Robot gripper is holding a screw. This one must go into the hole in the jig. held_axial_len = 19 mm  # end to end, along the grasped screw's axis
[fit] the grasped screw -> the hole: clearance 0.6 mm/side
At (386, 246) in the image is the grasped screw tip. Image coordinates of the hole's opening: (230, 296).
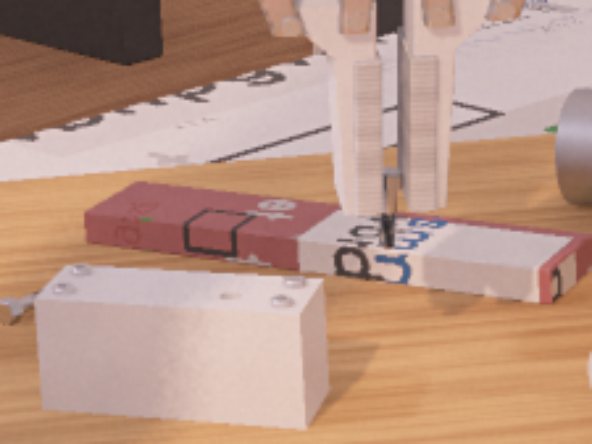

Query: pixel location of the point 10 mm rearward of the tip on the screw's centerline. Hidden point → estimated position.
(388, 207)
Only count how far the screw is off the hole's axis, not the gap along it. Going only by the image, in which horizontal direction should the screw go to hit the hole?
Leftward
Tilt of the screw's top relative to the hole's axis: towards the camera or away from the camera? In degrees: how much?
2° towards
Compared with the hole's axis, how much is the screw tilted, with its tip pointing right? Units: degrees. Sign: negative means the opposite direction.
-5
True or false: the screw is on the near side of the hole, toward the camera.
False
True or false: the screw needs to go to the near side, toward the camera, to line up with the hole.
True
